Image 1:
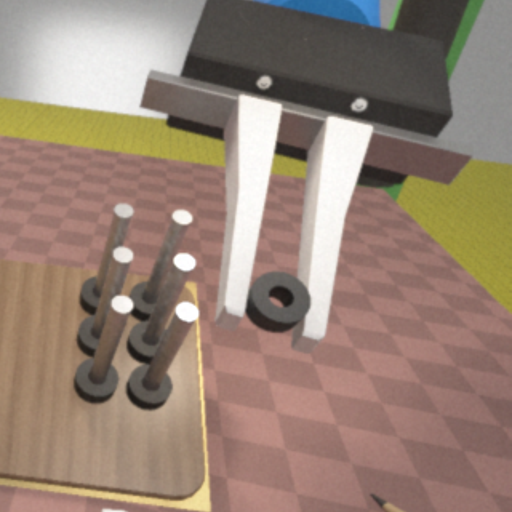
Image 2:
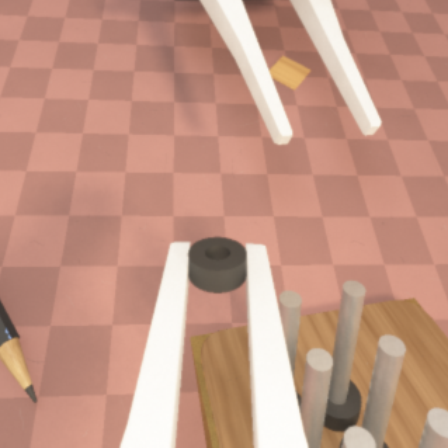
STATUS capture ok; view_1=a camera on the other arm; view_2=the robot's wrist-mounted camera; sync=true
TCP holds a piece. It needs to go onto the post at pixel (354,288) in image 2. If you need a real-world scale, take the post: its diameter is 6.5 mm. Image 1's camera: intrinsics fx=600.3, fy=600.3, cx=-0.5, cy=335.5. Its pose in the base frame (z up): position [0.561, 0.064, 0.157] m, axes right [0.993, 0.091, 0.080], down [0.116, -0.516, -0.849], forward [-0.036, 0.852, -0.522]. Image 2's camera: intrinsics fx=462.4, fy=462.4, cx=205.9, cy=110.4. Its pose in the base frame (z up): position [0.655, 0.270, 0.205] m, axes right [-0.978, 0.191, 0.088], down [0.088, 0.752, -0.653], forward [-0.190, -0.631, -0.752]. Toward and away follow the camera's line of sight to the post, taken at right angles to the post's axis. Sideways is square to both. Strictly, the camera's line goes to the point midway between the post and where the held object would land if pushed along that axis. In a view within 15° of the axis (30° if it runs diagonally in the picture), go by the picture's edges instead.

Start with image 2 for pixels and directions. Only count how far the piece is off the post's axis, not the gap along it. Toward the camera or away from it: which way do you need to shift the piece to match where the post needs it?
Away
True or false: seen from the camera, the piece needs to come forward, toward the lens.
False
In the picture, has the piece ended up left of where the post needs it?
Yes
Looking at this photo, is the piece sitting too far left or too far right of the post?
It's sitting too far left.
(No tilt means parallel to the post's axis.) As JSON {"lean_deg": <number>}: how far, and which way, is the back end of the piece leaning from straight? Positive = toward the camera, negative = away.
{"lean_deg": -7}
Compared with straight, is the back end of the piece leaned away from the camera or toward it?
Away from the camera
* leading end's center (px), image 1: x=271, y=308
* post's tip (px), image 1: x=122, y=304
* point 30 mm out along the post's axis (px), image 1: x=144, y=239
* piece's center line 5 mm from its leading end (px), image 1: x=278, y=299
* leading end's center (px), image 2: x=217, y=274
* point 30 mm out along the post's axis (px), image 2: x=368, y=204
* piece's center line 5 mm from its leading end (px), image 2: x=217, y=259
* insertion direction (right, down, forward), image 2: [0.00, 0.92, 0.40]
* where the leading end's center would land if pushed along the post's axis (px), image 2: x=217, y=302
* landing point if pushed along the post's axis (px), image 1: x=257, y=327
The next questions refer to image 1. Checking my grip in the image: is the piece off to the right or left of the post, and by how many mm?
Right, 38.9 mm
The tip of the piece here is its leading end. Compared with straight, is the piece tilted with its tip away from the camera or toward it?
It's tilted with its tip away from the camera.
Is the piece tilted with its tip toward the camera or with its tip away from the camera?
It's tilted 7° with its tip away from the camera.
